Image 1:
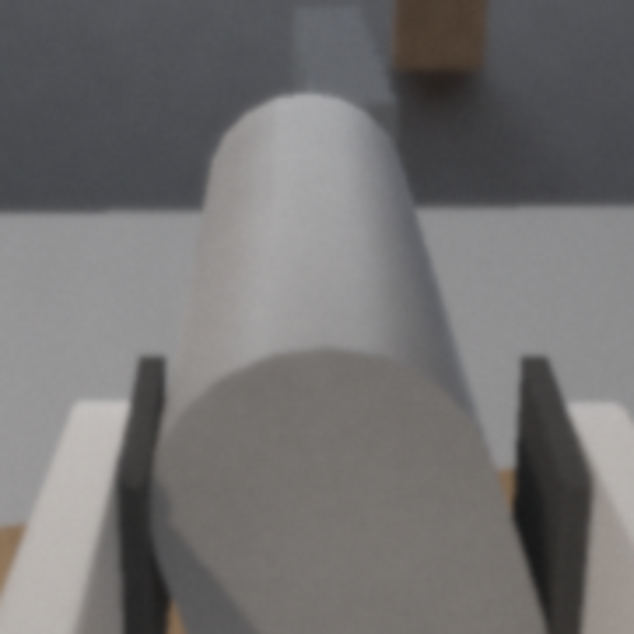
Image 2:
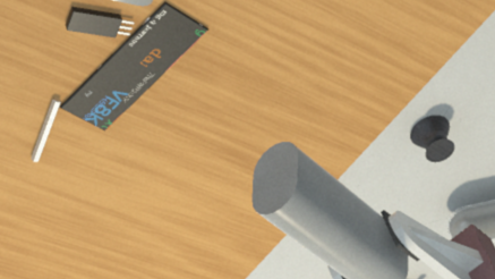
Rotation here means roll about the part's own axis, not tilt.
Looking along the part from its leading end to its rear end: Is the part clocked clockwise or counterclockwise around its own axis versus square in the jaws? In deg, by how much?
18 deg clockwise
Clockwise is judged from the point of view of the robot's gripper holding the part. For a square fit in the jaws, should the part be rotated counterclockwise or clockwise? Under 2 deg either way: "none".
clockwise
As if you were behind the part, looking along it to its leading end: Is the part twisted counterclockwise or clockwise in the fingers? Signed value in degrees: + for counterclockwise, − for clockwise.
18
